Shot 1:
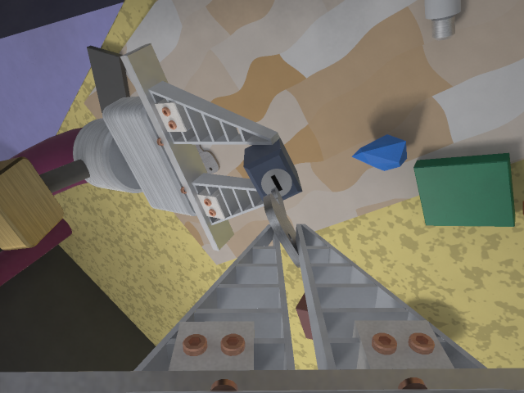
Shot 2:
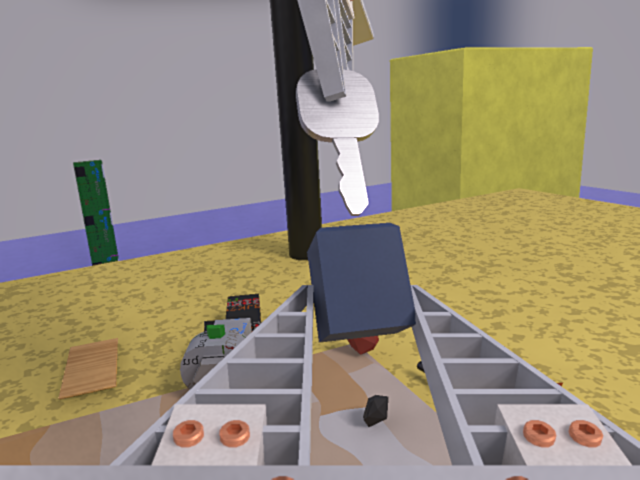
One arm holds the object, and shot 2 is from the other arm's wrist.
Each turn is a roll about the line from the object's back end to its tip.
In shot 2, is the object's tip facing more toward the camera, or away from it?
Toward

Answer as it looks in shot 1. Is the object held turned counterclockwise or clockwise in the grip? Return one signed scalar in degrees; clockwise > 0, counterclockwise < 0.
-30

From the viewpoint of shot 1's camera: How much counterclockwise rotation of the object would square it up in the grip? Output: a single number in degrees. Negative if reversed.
-30
